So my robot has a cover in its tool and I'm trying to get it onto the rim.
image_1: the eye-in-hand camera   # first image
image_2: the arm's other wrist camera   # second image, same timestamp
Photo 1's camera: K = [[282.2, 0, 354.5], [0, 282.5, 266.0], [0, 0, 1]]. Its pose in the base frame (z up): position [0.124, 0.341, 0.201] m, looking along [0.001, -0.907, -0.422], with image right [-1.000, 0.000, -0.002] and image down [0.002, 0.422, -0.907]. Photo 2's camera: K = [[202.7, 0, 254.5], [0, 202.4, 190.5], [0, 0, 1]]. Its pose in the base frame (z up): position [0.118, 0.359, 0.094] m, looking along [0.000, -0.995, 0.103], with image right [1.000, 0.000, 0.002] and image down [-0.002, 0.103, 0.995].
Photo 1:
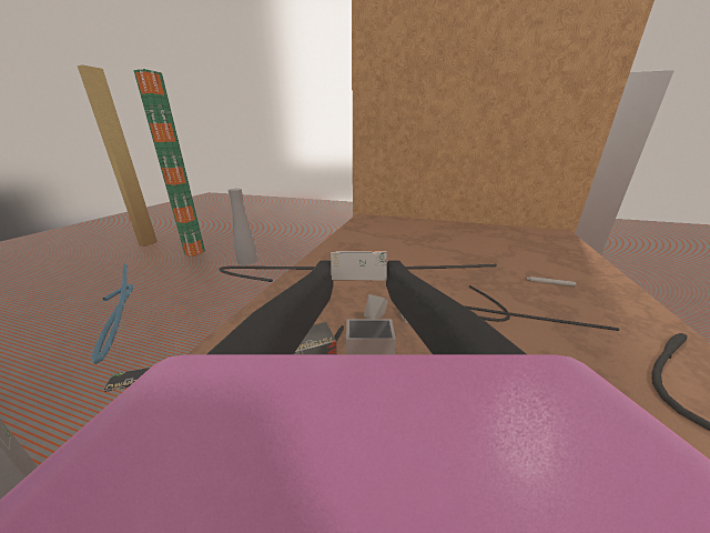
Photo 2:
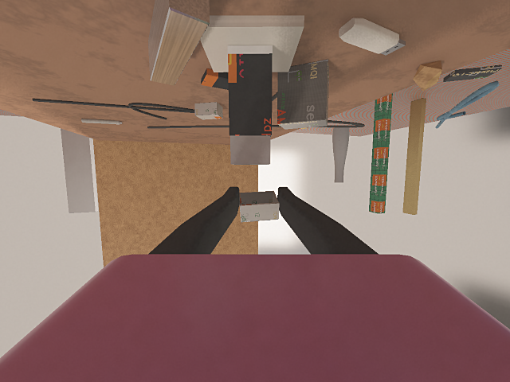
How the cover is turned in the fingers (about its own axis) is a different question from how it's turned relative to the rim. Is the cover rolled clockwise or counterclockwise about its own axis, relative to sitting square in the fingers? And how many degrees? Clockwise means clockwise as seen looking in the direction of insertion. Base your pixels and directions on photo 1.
Clockwise, 6°
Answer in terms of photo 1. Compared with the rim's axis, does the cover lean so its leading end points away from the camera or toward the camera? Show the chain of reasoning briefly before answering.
If it were straight, the cover would be seen about 63° from end-on
It's seen about 83° from end-on
Its back end leans 83 - 63 = 20° away from the camera, so its leading end points toward the camera
Answer: Toward
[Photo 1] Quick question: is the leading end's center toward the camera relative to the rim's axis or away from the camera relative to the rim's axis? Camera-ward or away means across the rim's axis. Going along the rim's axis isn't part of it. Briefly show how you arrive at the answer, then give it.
Photo 1: leading end at x=360, y=278, rim at x=370, y=328
Photo 2: leading end at x=258, y=197, rim at x=250, y=164
Let g be the gap along the axis, d the offset away from photo 1's camera, and s the offset to the right in photo 1
s ≈ -6.7 mm
In photo 1 it looks 31.3 mm out along the axis: 0.8 g + 0.61 d + 0.01 s = 31.3
In photo 2 it looks 29.1 mm out along the axis: 1.0 g + 0.03 d = 29.1
Solving: g = 28.7 mm, d = 13.8 mm
Answer: Away
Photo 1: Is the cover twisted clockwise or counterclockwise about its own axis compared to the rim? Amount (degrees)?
Clockwise, 6°
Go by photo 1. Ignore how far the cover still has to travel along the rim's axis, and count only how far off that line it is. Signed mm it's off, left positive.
6.7 mm
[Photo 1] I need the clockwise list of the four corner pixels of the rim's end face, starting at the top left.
x=346, y=319, x=391, y=319, x=395, y=339, x=346, y=339
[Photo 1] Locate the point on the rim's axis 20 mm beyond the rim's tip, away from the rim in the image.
x=370, y=301
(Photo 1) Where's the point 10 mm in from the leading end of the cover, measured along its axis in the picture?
x=360, y=262
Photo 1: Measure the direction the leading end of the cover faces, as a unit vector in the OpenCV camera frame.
[0.01, 1.00, 0.07]
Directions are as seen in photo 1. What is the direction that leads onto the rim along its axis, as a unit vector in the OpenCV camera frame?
[0.00, 0.91, 0.42]
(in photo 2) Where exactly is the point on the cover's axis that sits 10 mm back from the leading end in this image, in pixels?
x=258, y=207
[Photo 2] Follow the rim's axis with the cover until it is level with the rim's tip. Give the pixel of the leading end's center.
x=258, y=164
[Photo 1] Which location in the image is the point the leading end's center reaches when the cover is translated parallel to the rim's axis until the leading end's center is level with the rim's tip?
x=360, y=315
